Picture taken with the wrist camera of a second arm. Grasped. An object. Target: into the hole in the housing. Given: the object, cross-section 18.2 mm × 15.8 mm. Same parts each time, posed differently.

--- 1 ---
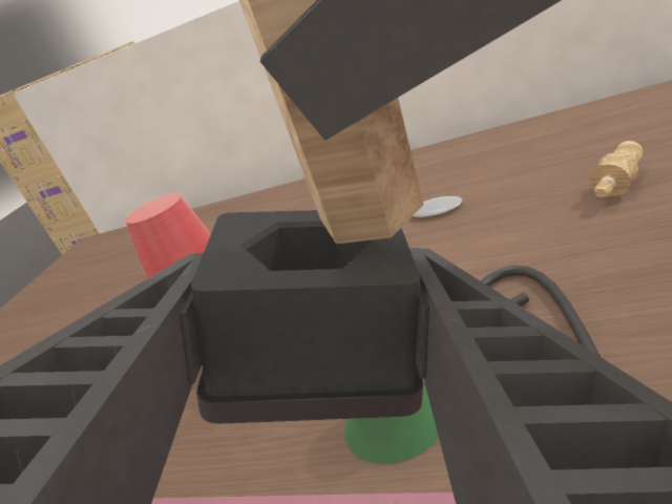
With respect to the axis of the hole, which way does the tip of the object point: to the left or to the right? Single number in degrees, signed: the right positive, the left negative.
16
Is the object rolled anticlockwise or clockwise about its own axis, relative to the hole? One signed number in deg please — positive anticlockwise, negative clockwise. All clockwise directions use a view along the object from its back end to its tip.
-15

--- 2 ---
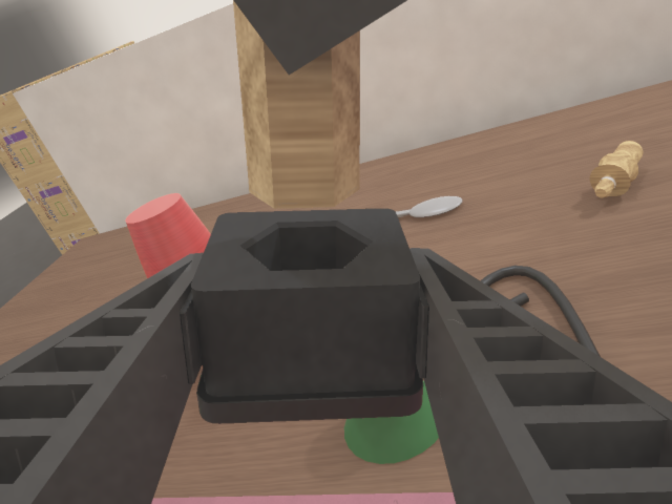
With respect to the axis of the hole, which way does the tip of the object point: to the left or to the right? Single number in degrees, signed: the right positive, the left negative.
0
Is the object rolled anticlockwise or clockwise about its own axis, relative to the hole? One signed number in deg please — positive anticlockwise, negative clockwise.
0

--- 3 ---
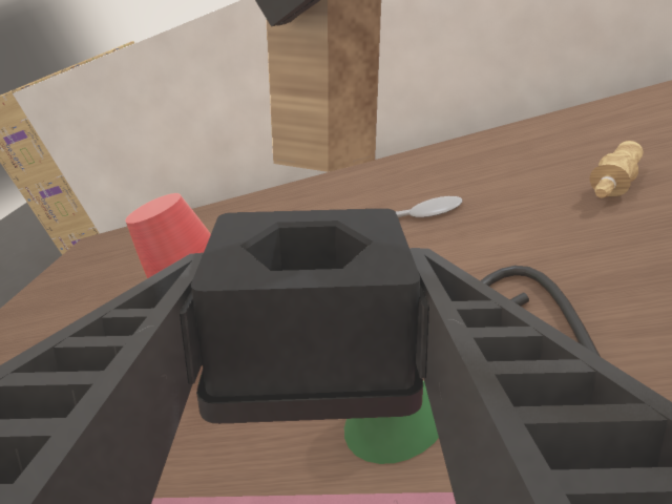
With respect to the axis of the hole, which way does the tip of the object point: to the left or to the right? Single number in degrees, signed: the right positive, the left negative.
-1

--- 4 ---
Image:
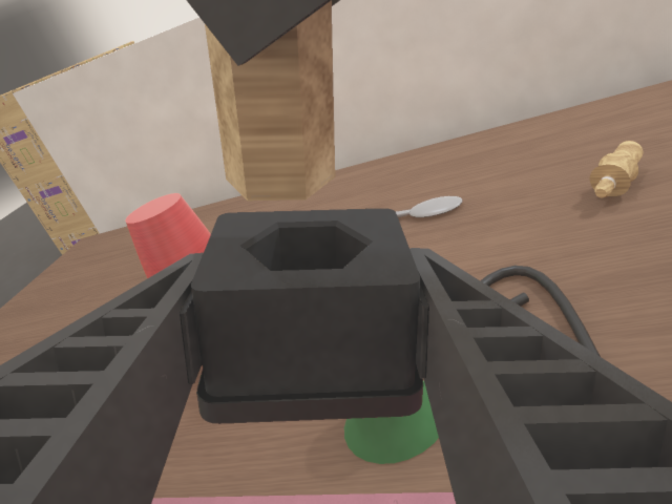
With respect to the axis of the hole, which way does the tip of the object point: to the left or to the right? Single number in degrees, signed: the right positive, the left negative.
1
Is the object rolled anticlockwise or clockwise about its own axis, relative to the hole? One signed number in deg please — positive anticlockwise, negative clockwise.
-2

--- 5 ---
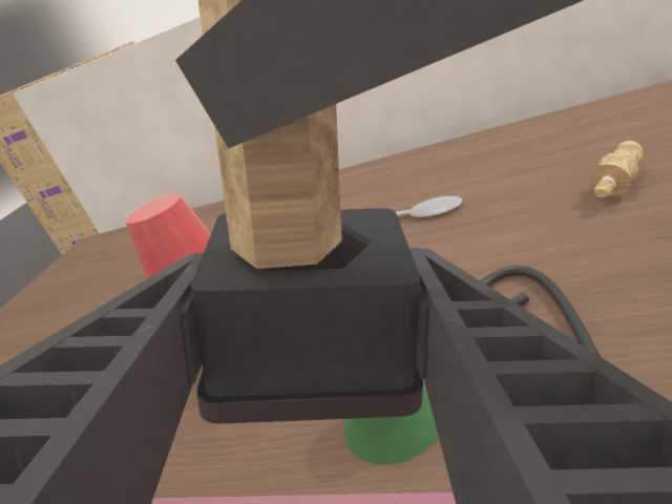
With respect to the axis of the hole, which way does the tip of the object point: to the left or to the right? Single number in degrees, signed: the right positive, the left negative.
1
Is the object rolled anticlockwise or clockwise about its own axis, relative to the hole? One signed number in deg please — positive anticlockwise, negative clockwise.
3

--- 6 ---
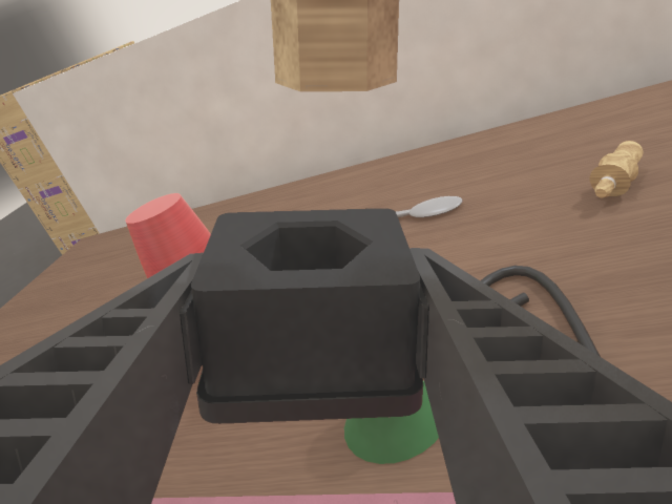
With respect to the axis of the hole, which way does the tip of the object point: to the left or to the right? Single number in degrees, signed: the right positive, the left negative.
0
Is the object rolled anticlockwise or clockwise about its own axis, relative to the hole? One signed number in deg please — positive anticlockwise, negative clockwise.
-5

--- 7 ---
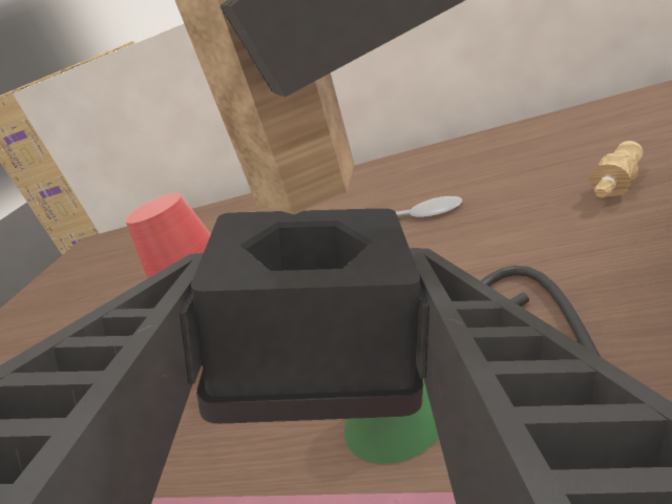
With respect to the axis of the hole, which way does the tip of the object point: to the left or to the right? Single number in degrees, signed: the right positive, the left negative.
14
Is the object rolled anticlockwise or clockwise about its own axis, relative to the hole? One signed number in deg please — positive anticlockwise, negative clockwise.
16

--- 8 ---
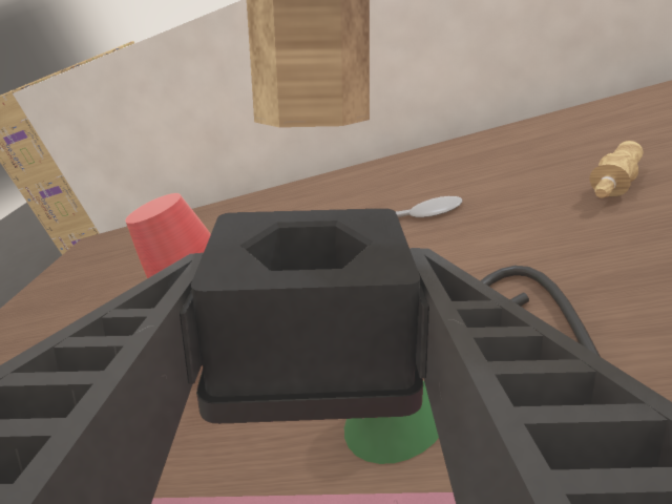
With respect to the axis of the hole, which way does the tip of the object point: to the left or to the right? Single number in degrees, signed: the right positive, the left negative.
0
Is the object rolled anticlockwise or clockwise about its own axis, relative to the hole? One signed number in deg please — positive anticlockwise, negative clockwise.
-1
